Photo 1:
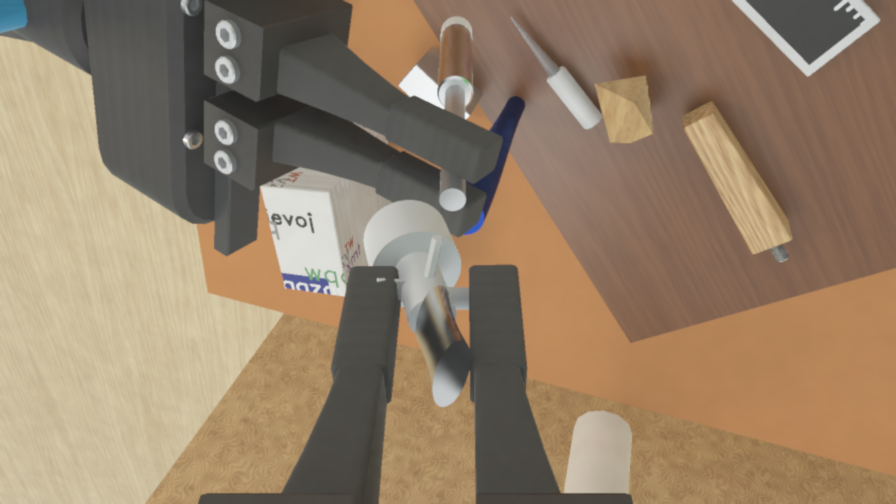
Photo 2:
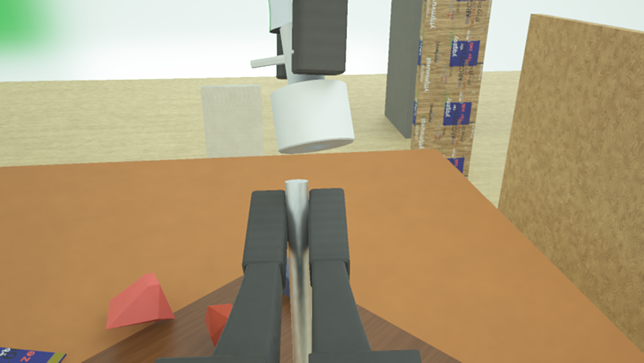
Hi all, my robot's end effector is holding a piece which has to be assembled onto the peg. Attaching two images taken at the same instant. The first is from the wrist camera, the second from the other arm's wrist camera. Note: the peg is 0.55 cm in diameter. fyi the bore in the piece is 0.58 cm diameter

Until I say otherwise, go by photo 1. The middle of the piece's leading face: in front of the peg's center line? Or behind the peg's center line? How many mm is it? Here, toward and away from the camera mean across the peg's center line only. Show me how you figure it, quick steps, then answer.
Photo 1: leading end at (405, 236), peg at (452, 199)
Photo 2: leading end at (316, 147), peg at (296, 181)
Let g be the gap along the axis, d the offset away from photo 1's camera, and s the offset to the right in photo 1
s ≈ -9.0 mm
In photo 1 it looks 7.6 mm out along the axis: 0.53 g + 0.84 d + 0.05 s = 7.6
In photo 2 it looks 7.3 mm out along the axis: 0.99 g + 0.01 d + 0.16 s = 7.3
Solving: g = 8.8 mm, d = 4.0 mm
Final answer: Behind, 4.0 mm
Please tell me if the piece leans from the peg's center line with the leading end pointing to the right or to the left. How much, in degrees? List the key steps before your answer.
Leading end at (405, 236)
30 mm back along its center line: (436, 329)
If it were straight, that would be at (393, 341)
The difference has a component of 42.2 px to the right
At about 6.07 px/mm, that's 42.2 / 6.07 = 7.0 mm
Its rear end leans asin(7.0 / 30) = 13° that way, so its leading end points to the left
Final answer: Left, 13 degrees
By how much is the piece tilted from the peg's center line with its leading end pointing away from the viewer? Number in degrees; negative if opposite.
5
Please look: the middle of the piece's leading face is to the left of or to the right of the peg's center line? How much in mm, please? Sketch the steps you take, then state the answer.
Leading end at (405, 236), peg at (452, 199)
Gap along the axis ≈ 8.8 mm
Pushed straight on, it lands at (408, 212)
Its miss has a component of 43.0 px to the left
Scale that way ≈ 4.78 px/mm
Offset = 43.0 / 4.78 = 9.0 mm
Final answer: Left, 9.0 mm
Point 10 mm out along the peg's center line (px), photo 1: (451, 227)
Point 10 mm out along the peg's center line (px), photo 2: (294, 139)
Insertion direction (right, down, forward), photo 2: [0.03, 0.99, 0.16]
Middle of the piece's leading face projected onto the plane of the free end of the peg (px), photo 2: (318, 186)
